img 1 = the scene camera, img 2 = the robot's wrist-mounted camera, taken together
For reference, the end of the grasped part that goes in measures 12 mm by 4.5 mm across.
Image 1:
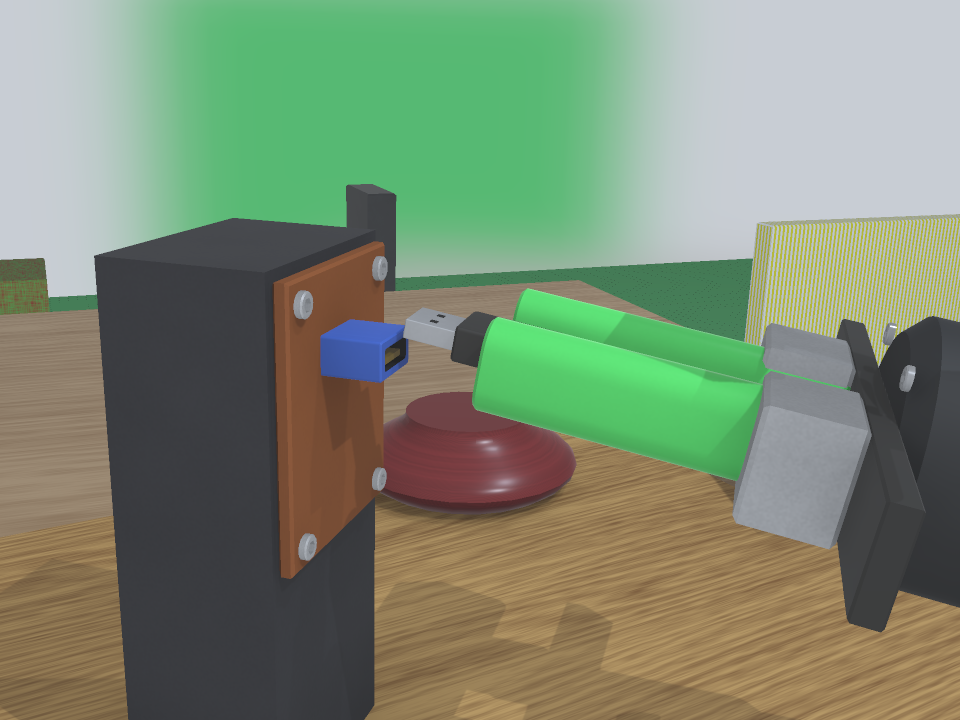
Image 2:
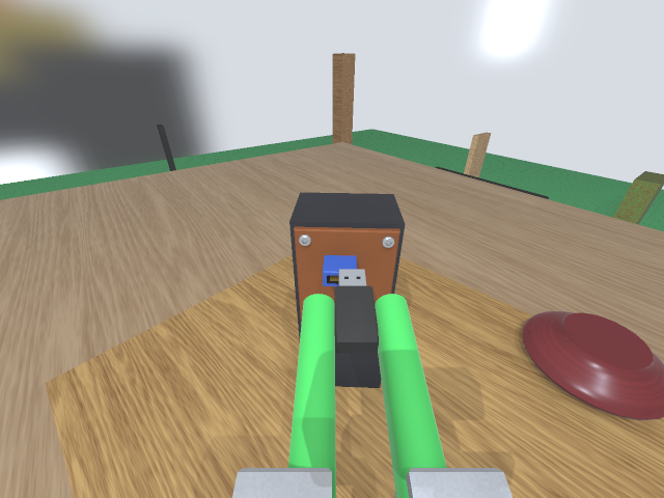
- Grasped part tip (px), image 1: x=412, y=321
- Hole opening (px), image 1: x=395, y=353
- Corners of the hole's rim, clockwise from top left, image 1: x=384, y=349, x=406, y=335, x=405, y=357, x=384, y=372
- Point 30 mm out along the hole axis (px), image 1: x=524, y=368
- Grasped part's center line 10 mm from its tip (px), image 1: x=454, y=332
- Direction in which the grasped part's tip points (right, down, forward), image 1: [-0.95, -0.25, 0.19]
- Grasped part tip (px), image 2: x=351, y=272
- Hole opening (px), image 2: x=339, y=279
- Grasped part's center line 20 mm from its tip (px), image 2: x=354, y=306
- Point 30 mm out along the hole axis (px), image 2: x=338, y=326
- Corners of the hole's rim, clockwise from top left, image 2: x=326, y=275, x=353, y=275, x=352, y=284, x=326, y=283
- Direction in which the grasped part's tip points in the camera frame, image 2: [0.00, -0.66, 0.75]
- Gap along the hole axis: 1.9 mm
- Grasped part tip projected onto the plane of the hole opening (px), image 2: x=351, y=269
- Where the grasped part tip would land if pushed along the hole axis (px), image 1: x=404, y=321

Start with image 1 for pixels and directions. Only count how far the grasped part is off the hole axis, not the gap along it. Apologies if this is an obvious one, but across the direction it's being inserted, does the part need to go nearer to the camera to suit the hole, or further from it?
nearer

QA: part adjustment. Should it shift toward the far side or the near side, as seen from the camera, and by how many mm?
Near side, 3.5 mm

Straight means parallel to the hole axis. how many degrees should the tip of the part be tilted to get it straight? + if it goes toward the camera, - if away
-5°

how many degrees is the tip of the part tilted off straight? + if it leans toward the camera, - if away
+5°

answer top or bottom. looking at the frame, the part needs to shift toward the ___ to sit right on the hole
bottom

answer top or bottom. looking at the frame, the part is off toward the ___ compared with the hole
top

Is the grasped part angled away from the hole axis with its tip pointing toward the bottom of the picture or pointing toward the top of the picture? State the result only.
Up

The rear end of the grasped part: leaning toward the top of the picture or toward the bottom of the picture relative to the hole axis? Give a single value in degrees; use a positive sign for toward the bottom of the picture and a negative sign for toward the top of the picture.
+8

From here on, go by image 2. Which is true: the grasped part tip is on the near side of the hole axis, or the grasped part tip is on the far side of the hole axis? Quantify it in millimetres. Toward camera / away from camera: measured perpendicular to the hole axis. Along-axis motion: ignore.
Near side, 6.1 mm

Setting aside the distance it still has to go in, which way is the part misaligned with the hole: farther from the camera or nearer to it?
Nearer
